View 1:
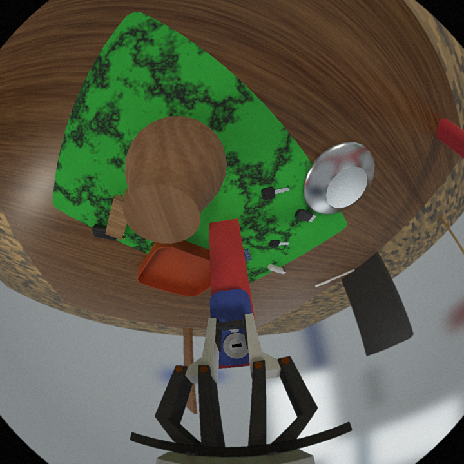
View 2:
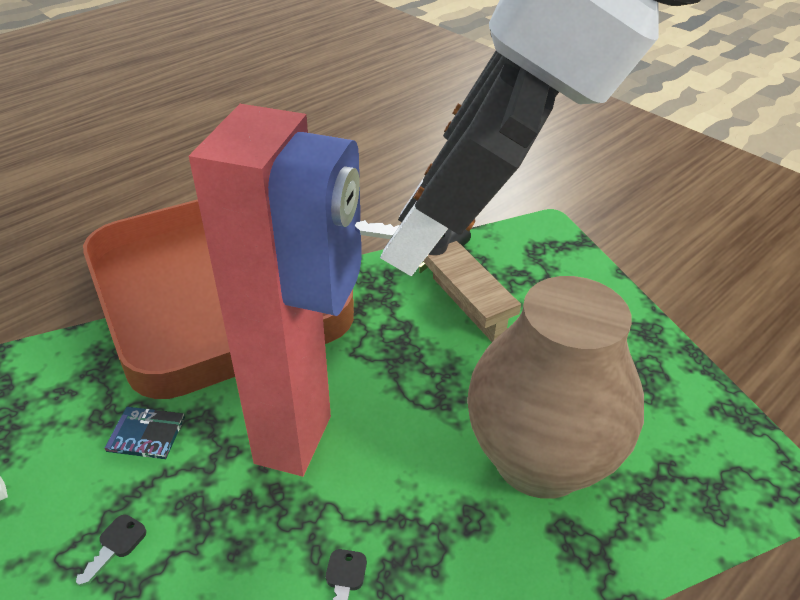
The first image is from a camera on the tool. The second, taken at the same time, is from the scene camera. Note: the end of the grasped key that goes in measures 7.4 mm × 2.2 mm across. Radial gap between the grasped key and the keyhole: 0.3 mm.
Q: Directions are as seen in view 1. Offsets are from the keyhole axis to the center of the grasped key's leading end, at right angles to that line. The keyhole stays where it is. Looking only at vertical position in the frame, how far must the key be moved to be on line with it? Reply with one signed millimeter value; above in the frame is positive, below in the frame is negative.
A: -13.0 mm
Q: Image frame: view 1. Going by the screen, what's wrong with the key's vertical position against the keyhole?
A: It's high
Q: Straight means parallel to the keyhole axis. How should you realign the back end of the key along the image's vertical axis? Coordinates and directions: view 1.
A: Tilt it up
